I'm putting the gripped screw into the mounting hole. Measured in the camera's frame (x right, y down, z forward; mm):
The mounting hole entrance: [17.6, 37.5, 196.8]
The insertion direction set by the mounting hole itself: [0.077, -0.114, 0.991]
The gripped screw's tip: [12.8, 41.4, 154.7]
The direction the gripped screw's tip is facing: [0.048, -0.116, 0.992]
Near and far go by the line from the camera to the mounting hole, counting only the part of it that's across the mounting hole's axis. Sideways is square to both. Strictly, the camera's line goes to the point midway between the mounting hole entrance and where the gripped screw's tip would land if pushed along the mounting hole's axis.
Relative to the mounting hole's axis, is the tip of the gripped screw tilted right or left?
left
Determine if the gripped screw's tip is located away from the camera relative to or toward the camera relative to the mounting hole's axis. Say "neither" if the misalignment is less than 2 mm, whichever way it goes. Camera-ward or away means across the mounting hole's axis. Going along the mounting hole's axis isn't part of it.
neither
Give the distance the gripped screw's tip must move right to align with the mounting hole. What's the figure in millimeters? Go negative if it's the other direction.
1
